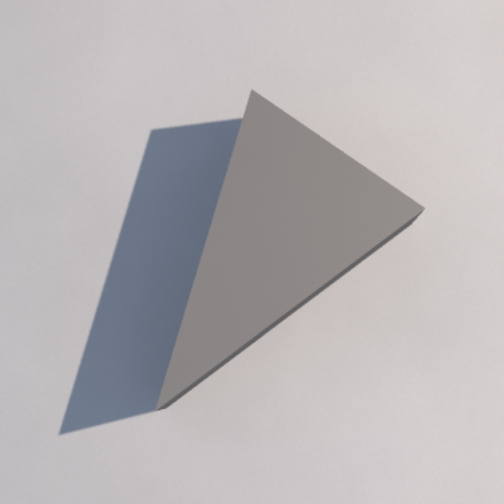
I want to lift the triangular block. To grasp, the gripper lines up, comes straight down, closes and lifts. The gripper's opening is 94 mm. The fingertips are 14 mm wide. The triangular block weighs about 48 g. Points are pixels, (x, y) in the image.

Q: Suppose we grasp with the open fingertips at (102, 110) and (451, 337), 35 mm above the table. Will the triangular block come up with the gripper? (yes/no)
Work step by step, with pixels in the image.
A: Way in: clear.
Between the pads: nothing. They close 5 mm short of it.
Answer: no
